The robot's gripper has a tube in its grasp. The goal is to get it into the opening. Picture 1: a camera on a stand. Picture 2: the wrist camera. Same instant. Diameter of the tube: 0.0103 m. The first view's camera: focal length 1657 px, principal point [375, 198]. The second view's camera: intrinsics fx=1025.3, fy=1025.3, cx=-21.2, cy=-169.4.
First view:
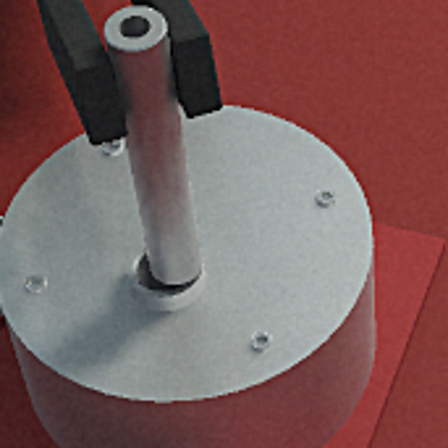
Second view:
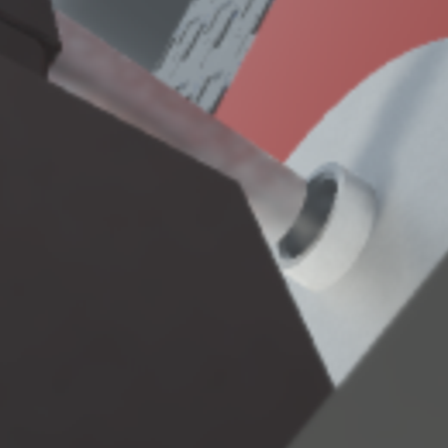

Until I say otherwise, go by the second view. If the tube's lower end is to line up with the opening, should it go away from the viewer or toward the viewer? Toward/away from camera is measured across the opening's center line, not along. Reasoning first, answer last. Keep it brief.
The second view: tip at [283, 212], opening at [307, 214]
The first view: tip at [176, 263], opening at [164, 266]
Let g be the gap along the axis, d the offset away from the second view's camera, and s the offset downward in the second view
s ≈ 1.4 mm
In the second view it looks 2.5 mm out along the axis: 0.94 g + 0.35 d = 2.5
In the first view it looks 0.1 mm out along the axis: 0.63 g - 0.69 d + 0.37 s = 0.1
Solving: g = 1.8 mm, d = 2.3 mm
So: toward
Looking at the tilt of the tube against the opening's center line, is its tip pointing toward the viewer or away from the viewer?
toward
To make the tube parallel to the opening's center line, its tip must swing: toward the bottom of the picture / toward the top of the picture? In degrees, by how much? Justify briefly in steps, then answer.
Tip at [283, 212]
30 mm back along its center line: [88, 78]
If it were straight, that would be at [87, 81]
The difference has a component of 3.9 px toward the top of the picture
At about 7.68 px/mm, that's 3.9 / 7.68 = 0.5 mm
Its back end leans asin(0.5 / 30) = 1° that way, so its tip points toward the bottom of the picture
So: up, 1 degree
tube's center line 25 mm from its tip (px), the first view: [162, 182]
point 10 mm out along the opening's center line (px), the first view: [158, 233]
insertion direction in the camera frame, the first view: [0.02, 0.65, 0.76]
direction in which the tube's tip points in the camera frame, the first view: [0.01, 0.62, 0.79]
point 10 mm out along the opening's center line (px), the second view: [239, 169]
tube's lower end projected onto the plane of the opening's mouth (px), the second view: [295, 220]
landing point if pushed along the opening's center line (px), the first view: [177, 269]
